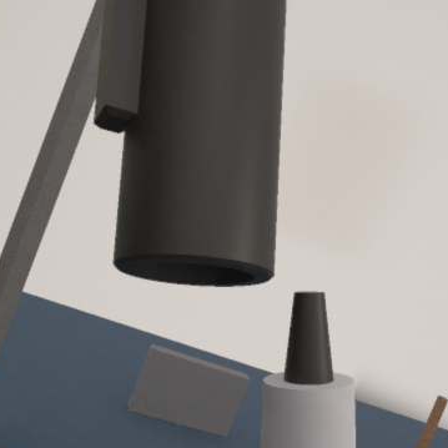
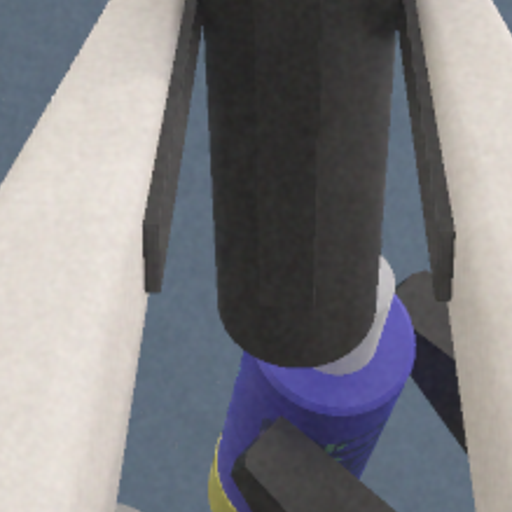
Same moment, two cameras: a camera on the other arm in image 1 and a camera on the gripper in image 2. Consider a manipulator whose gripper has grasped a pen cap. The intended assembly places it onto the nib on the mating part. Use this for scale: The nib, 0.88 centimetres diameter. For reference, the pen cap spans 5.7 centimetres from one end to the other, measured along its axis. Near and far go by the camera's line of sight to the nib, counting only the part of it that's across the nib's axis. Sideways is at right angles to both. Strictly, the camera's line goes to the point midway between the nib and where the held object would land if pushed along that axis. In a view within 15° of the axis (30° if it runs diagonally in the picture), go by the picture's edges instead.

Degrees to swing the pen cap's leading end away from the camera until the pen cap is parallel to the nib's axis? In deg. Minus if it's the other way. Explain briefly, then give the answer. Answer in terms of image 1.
If it were straight, the pen cap would be seen about 89° from end-on
It's seen about 100° from end-on
Its back end leans 100 - 89 = 11° farther from the camera, so its leading end points closer to the camera
=> 11

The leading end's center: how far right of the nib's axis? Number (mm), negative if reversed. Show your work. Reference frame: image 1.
Leading end at (195, 274), nib at (309, 292)
Gap along the axis ≈ 1.4 mm
Pushed straight on, it lands at (195, 291)
Its miss has a component of 113.4 px left
Scale that way ≈ 11.54 px/mm
Offset = 113.4 / 11.54 = 9.8 mm
=> -9.8

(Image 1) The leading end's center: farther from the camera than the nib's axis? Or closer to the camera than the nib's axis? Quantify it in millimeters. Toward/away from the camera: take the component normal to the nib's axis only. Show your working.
Image 1: leading end at (195, 274), nib at (309, 292)
Image 2: leading end at (296, 301), nib at (367, 240)
Let g be the gap along the axis, d the offset away from image 1's camera, and s the offset to the right in image 1
s ≈ -9.8 mm
In image 1 it looks 1.4 mm out along the axis: 1.0 g + 0.05 d + 0.01 s = 1.4
In image 2 it looks -3.9 mm across the axis (right is positive): -0.97 d + 0.26 s = -3.9
Solving: g = 1.4 mm, d = 1.4 mm
=> Farther, 1.4 mm

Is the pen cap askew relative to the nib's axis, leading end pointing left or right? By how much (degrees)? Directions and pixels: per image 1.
Left, 3°
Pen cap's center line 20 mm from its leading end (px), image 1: (209, 61)
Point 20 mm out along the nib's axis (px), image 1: (311, 55)
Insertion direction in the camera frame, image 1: [-0.01, 1.00, 0.06]
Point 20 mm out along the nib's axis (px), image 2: (412, 118)
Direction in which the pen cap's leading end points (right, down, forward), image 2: [0.05, 0.73, 0.68]
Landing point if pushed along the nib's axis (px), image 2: (294, 309)

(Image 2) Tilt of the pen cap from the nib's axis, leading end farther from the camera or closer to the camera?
Closer

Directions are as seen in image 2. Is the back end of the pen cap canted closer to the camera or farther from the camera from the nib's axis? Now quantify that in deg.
Farther, 6°

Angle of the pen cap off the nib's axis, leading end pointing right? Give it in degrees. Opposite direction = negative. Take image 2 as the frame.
10

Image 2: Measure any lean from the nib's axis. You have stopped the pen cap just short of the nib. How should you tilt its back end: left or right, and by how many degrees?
Right, 10°
